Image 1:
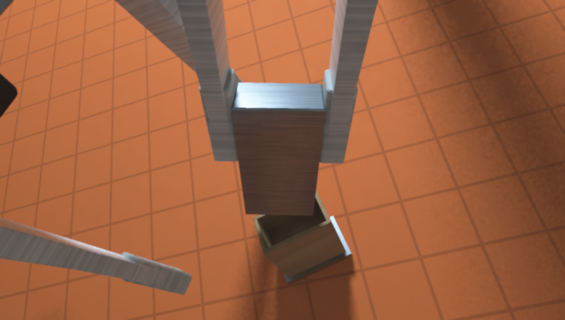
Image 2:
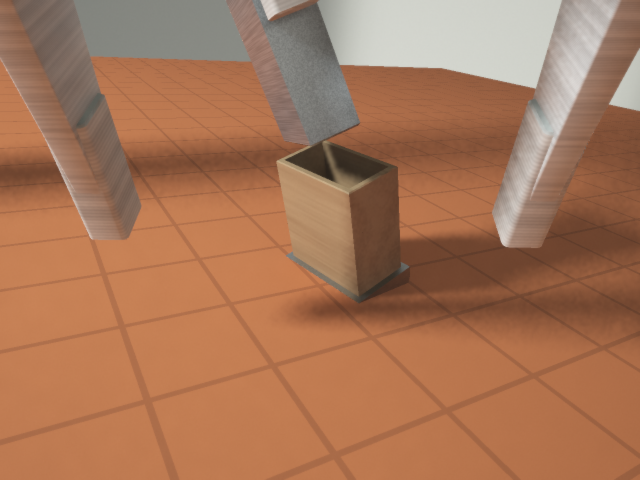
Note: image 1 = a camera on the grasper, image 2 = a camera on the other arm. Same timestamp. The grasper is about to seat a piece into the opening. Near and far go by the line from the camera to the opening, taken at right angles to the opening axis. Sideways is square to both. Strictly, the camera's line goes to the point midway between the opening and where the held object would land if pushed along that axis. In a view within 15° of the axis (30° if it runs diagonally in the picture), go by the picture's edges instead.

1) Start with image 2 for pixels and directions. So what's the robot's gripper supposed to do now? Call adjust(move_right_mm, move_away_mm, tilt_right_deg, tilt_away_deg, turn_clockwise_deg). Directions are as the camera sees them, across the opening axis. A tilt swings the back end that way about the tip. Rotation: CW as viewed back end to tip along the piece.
adjust(3.8, 3.0, 15, -14, -19)

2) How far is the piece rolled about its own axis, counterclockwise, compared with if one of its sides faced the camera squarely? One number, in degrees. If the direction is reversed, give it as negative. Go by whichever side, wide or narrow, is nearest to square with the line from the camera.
+15.6

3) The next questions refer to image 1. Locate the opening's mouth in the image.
[290, 219]

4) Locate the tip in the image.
[279, 201]

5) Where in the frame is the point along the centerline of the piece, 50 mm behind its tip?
[279, 124]

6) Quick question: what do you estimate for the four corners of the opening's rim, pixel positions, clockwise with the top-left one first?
[256, 218], [313, 192], [326, 220], [265, 248]

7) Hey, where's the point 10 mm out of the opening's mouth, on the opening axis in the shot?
[284, 211]

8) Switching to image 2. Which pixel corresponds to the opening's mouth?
[334, 163]

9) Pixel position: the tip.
[319, 134]

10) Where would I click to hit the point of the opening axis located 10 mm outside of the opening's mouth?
[331, 136]

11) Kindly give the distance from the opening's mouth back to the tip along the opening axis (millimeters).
12.6 mm

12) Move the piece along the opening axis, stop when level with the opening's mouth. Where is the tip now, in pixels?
[324, 168]

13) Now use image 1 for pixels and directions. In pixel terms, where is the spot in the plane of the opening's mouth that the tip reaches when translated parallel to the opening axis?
[287, 212]

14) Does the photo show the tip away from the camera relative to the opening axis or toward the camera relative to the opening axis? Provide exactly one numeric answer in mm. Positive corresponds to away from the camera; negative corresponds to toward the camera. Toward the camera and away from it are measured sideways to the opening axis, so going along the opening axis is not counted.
+4.7
